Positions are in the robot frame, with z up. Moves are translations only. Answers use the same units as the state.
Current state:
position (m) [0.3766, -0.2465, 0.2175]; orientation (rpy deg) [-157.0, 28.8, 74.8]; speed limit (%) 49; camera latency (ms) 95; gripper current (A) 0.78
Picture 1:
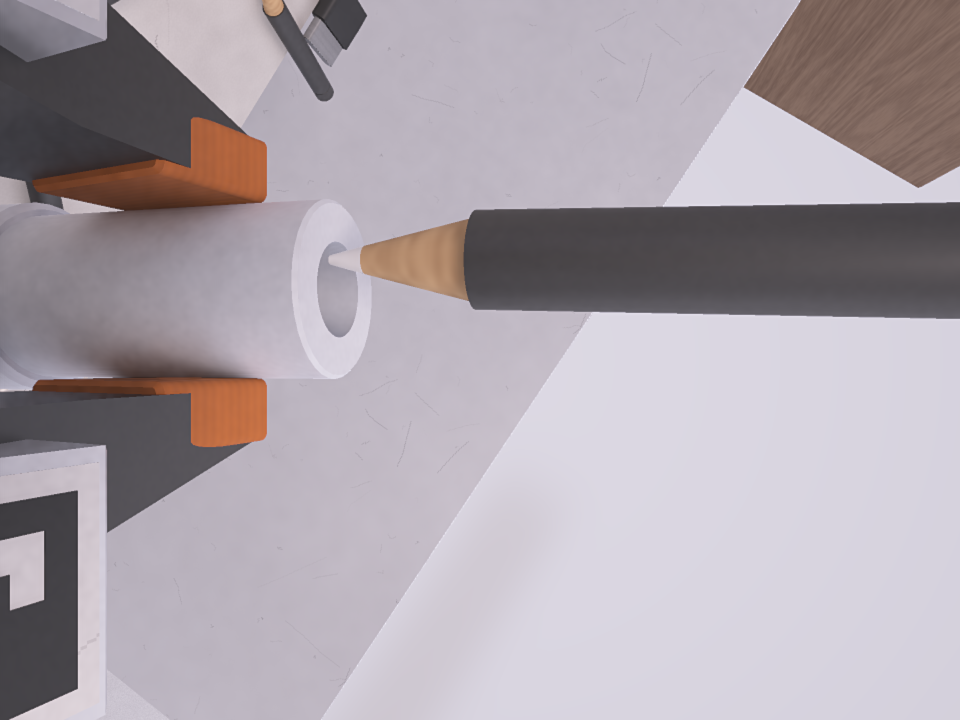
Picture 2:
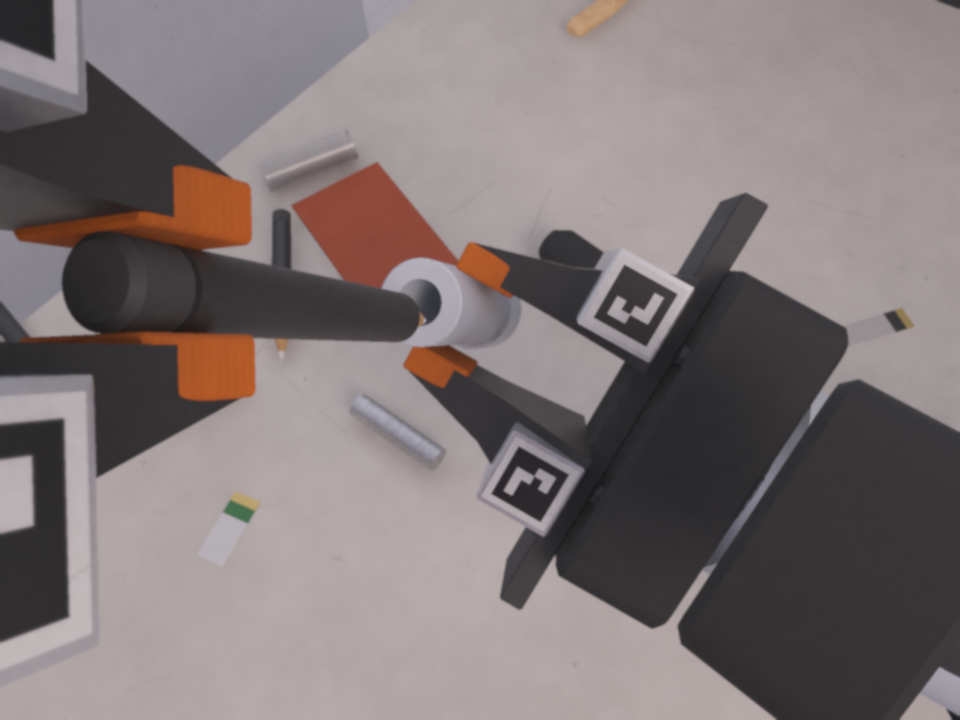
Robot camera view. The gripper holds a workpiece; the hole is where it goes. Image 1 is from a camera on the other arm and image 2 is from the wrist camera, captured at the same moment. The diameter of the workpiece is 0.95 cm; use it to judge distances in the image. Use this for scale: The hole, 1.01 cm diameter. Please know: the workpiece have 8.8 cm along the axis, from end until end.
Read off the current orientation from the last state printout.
[-157.0, 28.8, 74.8]
